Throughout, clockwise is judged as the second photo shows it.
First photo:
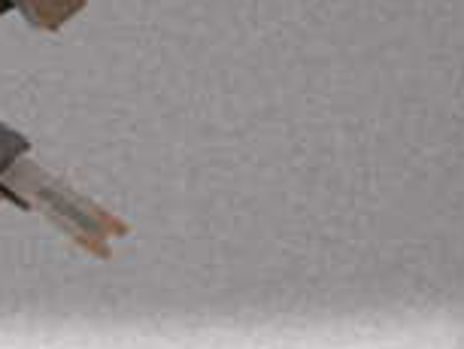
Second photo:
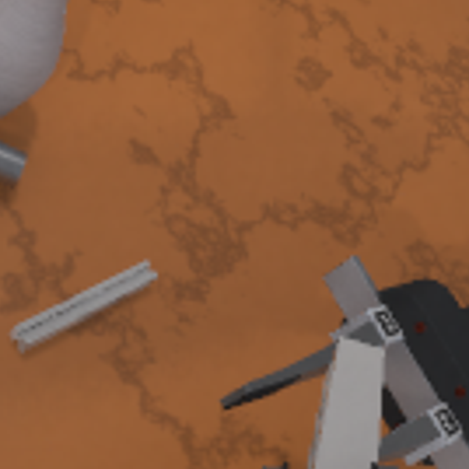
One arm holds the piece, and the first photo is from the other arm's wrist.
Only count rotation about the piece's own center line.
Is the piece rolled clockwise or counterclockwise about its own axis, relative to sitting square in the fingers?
clockwise
